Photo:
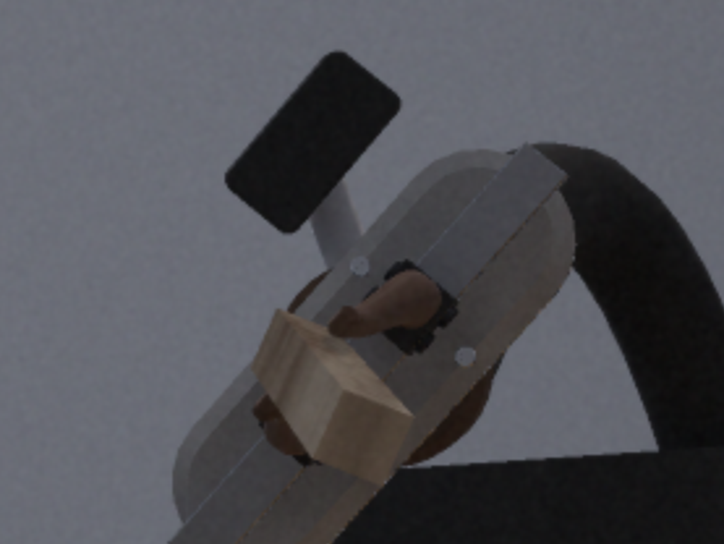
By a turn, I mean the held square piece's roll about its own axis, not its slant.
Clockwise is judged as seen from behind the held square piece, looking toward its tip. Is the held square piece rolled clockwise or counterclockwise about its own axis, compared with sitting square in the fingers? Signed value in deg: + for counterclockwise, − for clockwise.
-17
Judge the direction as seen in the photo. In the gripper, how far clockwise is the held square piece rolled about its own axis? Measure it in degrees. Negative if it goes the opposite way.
-17
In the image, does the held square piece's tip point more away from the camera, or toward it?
Toward
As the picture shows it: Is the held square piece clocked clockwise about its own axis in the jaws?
No
